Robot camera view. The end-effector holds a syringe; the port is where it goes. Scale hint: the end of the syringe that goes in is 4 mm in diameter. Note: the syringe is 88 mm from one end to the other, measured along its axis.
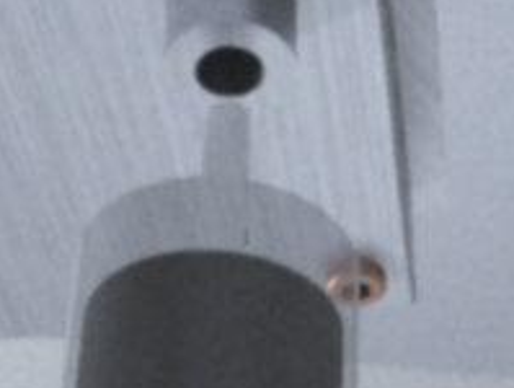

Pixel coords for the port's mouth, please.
(229, 72)
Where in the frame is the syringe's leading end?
(228, 115)
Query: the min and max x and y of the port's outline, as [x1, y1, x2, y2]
[194, 45, 265, 97]
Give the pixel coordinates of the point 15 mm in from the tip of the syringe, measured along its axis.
(217, 273)
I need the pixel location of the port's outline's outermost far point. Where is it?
(229, 97)
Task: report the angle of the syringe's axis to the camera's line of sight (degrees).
46
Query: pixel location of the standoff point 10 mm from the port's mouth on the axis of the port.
(227, 172)
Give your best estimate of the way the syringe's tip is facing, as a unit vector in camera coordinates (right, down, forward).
[0.06, -0.87, 0.49]
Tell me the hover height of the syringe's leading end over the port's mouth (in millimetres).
5
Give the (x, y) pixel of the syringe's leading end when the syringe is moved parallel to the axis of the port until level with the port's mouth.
(229, 70)
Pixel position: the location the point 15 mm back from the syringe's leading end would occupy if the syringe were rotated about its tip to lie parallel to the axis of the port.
(225, 274)
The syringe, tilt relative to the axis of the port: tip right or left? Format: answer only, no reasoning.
Right
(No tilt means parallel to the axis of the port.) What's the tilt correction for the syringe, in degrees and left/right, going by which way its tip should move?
2° left
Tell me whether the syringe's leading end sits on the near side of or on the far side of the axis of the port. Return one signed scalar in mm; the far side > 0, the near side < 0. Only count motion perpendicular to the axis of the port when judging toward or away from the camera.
0
